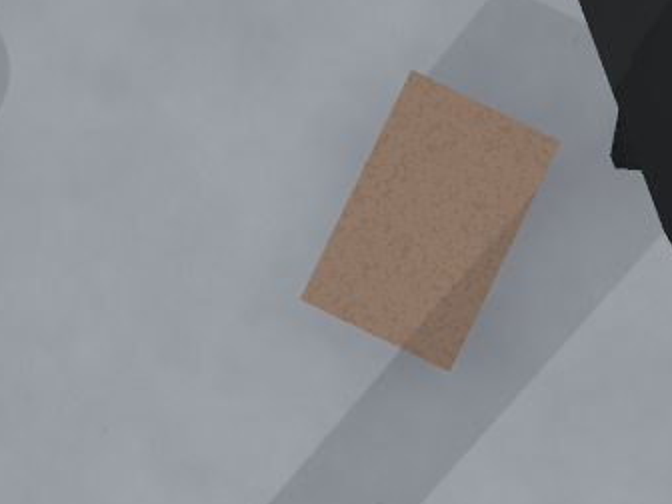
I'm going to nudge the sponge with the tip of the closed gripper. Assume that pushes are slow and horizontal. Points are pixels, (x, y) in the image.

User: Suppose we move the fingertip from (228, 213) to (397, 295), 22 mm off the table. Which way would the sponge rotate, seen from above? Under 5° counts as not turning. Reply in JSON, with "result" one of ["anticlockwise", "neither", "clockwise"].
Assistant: {"result": "anticlockwise"}
